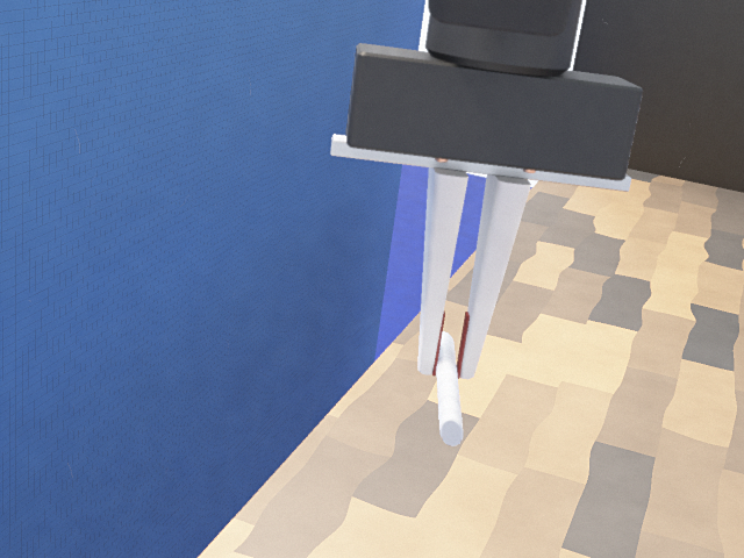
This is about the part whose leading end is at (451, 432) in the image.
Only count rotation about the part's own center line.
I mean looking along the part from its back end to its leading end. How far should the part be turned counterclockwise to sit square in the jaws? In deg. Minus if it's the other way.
21

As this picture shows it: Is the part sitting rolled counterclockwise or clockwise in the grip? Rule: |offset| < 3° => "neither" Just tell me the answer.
counterclockwise

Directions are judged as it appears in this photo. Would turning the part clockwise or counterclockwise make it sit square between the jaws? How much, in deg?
clockwise, 21°
